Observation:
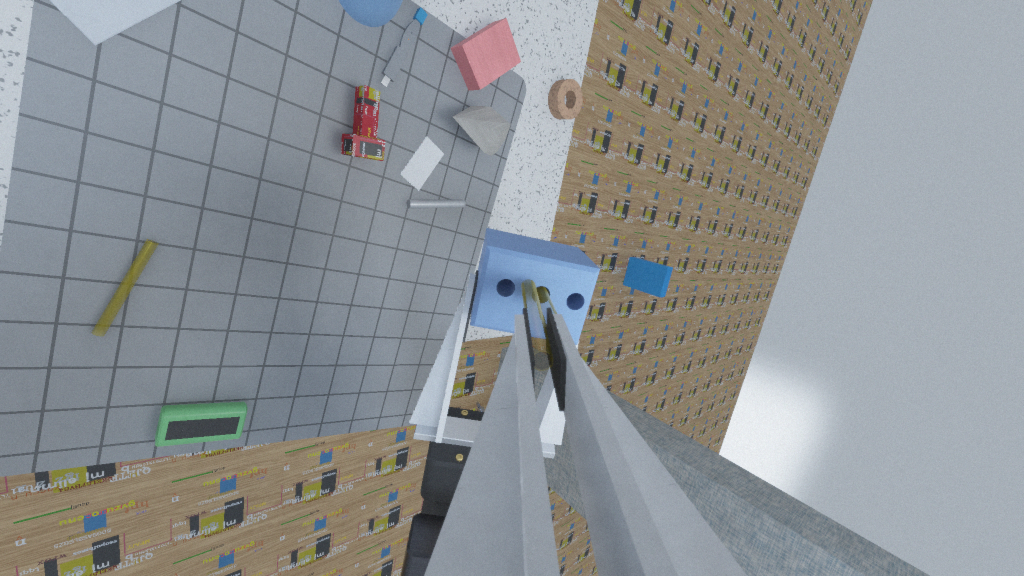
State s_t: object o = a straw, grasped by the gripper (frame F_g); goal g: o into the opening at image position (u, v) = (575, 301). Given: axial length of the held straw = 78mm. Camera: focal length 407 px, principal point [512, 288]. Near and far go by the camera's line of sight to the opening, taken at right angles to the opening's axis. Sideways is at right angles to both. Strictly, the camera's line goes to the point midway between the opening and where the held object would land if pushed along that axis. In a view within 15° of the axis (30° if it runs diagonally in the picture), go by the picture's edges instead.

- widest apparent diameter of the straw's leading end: 15 px
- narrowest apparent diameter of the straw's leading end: 14 px
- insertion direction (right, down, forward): [-0.06, -0.31, 0.95]
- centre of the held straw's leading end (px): [528, 286]
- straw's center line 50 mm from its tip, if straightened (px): [541, 325]
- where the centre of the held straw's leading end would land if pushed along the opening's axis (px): [528, 285]
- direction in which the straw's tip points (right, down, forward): [-0.02, -0.31, 0.95]
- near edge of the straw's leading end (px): [525, 279]
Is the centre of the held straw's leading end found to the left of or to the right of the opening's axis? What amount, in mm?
left, 18.0 mm
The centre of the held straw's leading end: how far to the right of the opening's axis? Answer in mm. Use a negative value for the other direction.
-18.0
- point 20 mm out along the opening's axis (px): [584, 316]
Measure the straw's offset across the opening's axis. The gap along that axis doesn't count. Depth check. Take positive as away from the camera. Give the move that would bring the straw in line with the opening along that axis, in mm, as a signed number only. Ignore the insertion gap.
+18.7
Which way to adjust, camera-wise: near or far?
Far.
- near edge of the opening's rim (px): [571, 293]
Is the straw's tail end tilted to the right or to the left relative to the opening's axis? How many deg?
left, 2°
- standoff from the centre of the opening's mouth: 0.5 mm
